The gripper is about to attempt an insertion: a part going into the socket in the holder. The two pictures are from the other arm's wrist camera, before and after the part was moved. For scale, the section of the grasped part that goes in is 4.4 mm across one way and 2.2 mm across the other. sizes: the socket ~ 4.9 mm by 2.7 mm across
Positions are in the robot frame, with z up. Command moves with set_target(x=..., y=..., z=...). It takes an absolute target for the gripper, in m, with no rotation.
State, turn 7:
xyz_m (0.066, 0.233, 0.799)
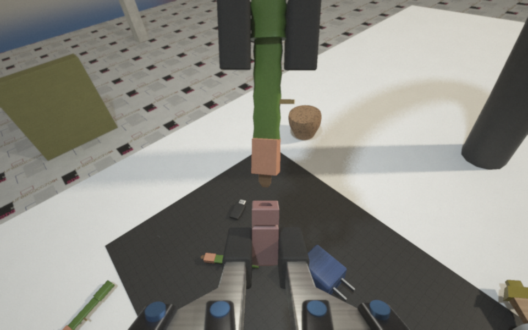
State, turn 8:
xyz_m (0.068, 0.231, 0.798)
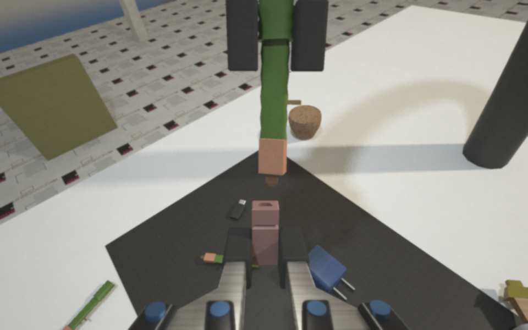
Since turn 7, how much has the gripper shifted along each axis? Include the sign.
(0.002, -0.002, -0.001)
